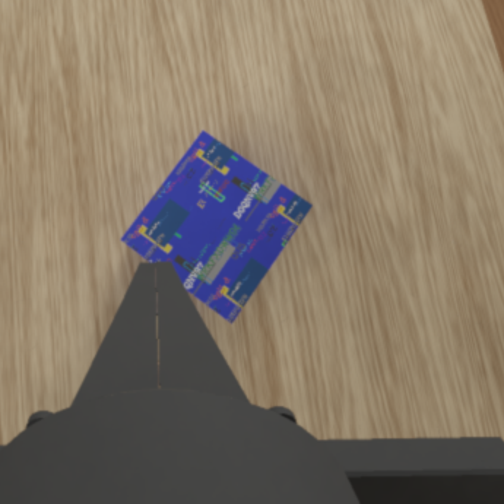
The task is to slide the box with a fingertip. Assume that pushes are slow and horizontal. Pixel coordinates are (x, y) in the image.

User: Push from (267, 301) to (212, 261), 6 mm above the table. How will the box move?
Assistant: It slides, and turns clockwise by about 10° (seen from above).
